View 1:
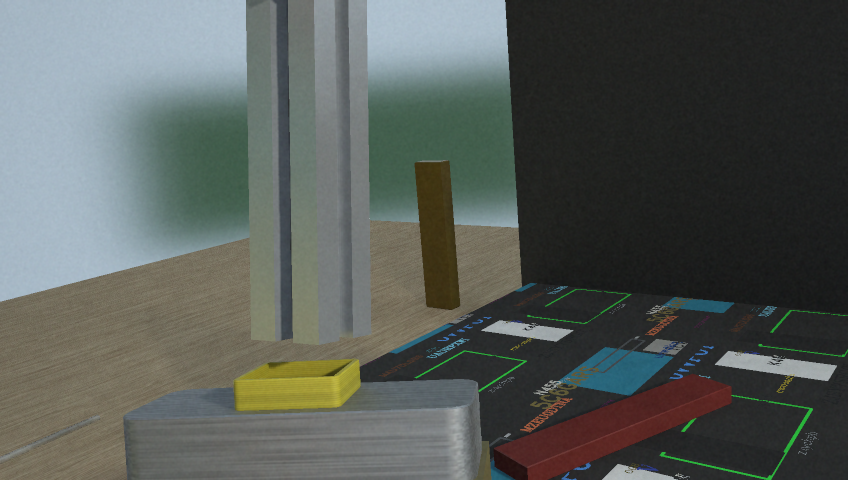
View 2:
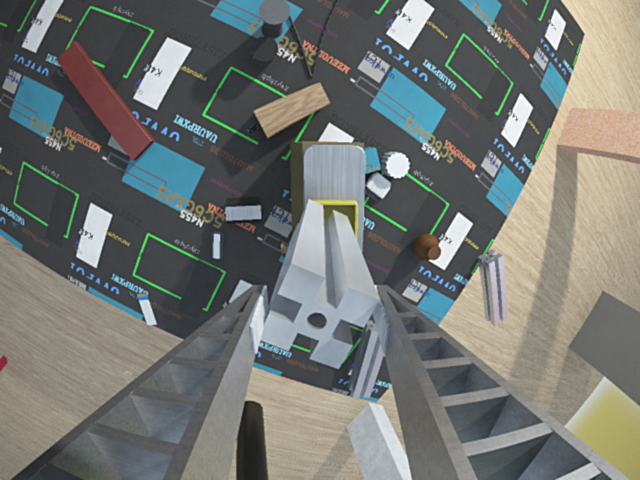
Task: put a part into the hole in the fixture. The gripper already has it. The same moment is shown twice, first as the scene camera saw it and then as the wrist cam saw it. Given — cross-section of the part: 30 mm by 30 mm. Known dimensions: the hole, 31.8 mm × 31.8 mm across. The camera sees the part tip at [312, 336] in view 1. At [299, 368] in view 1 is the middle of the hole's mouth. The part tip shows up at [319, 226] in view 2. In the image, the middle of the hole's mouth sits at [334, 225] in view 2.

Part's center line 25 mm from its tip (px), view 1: [311, 266]
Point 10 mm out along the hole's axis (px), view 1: [297, 339]
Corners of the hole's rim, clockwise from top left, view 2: [312, 205], [355, 205], [354, 245], [313, 245]
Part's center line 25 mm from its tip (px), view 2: [319, 235]
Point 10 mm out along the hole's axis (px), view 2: [334, 229]
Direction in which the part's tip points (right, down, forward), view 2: [0.01, -0.27, 0.96]
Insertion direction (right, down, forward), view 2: [0.00, -0.31, 0.95]
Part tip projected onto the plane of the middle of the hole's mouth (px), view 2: [319, 222]
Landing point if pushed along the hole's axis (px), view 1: [313, 363]
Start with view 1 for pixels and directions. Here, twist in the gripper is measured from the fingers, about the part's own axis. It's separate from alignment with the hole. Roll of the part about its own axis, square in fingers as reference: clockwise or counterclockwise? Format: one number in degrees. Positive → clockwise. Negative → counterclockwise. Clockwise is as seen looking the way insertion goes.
+24
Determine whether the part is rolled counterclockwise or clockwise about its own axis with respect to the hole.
Clockwise
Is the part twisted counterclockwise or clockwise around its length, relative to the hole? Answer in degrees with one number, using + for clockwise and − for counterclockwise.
+24
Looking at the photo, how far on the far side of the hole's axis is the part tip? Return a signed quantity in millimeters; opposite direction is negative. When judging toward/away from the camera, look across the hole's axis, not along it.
+9.9
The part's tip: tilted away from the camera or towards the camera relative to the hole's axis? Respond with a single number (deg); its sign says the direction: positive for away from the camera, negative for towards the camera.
0
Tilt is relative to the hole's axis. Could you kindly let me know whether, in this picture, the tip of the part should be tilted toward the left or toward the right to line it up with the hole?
The tip should be tilted toward the right.
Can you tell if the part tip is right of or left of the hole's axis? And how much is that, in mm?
5.2 mm right
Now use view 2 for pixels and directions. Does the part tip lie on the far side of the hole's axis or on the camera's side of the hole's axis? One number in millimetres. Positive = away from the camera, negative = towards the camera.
-3.1
